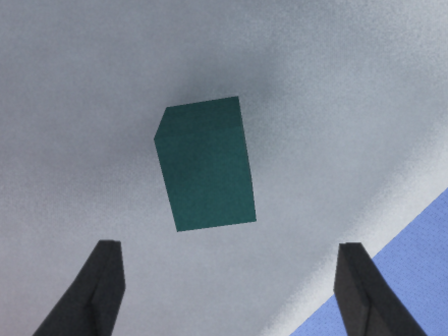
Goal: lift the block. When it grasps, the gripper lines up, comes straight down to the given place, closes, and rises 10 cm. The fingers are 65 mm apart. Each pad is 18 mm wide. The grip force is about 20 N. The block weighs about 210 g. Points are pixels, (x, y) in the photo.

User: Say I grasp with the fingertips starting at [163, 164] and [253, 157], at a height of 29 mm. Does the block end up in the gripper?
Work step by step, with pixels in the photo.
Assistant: Way in: clear.
The fingers overlap it by 31 mm from their tips.
Width at the pads: 56 mm
Once gripped, the pads press on it about 5° from head-on.
Weight: about 210 g
Center of mass: [208, 161], 1 mm horizontally from the middle of where it's gripped
The pads can hold that.
Answer: Yes
